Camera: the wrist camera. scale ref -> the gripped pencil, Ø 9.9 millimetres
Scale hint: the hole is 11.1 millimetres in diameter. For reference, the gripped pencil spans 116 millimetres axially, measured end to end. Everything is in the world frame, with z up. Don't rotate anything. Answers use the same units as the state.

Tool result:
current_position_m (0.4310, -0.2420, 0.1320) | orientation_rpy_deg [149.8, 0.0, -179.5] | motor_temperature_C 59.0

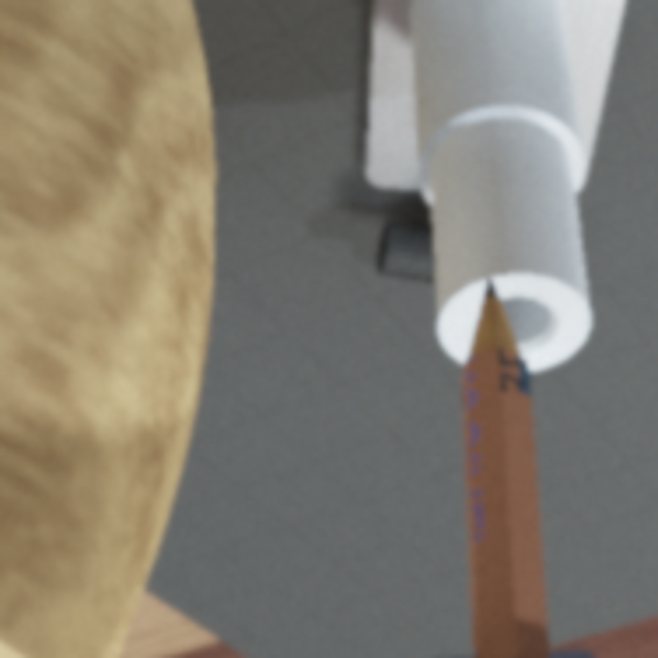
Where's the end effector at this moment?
(0.4310, -0.2420, 0.1320)
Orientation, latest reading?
[149.8, 0.0, -179.5]
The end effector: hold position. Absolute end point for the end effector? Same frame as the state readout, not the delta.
(0.4310, -0.2420, 0.1320)
